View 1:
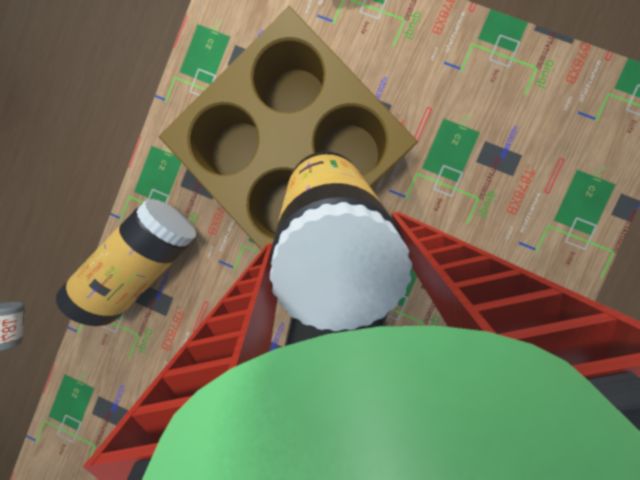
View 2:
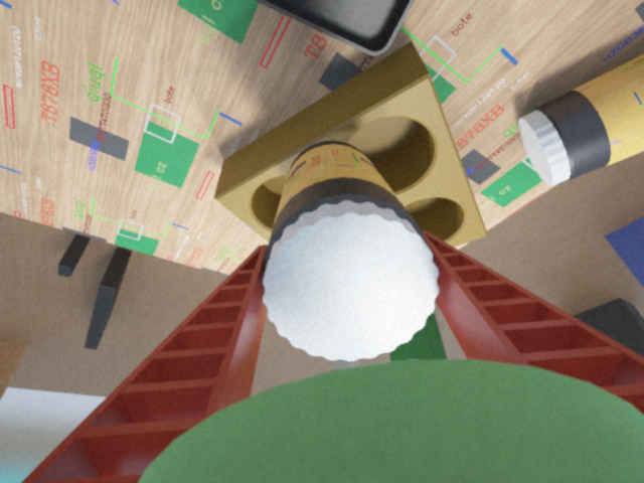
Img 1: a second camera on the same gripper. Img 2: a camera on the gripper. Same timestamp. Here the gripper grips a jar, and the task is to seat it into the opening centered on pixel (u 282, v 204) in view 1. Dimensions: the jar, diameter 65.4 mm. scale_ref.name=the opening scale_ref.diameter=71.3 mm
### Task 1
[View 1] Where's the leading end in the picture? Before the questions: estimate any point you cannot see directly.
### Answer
[324, 187]
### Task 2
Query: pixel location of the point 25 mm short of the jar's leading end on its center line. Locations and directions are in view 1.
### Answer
[326, 196]
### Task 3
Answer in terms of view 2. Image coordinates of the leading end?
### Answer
[331, 185]
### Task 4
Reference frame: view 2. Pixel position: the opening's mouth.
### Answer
[387, 161]
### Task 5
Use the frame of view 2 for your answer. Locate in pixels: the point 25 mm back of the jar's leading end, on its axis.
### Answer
[333, 196]
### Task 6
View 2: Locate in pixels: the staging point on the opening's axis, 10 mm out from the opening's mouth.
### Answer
[390, 169]
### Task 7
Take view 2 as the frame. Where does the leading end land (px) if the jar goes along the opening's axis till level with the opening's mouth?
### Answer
[329, 168]
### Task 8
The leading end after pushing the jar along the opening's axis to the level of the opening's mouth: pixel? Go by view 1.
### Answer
[325, 190]
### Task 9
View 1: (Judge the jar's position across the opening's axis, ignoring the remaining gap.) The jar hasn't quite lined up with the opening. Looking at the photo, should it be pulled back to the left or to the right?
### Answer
It should be pulled back to the left.
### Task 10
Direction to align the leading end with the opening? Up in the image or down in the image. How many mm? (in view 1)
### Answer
13.5 mm down
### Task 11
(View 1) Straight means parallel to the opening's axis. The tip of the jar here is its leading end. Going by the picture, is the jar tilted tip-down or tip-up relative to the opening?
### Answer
tip-up
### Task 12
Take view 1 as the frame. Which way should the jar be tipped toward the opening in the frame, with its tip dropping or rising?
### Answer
dropping
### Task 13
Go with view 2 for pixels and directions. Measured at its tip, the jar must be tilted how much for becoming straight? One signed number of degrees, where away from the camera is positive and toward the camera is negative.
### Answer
-24.5°
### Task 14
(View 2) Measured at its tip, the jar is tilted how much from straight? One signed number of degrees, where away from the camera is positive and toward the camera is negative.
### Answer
+24.5°
